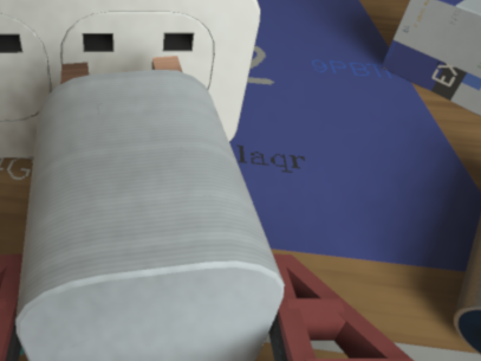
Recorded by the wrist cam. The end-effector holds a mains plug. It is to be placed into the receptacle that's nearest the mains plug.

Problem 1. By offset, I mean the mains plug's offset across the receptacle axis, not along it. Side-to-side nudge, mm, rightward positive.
4.7 mm
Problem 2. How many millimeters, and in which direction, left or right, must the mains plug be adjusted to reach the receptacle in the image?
4.7 mm, right
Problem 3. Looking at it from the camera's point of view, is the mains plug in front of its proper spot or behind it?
front
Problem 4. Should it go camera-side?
No.
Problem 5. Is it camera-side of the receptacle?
Yes.
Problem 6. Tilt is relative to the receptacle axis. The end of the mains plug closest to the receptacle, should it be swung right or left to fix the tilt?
It should be swung right.
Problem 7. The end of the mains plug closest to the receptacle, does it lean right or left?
It leans left.
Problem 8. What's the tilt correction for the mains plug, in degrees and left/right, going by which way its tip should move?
4° right
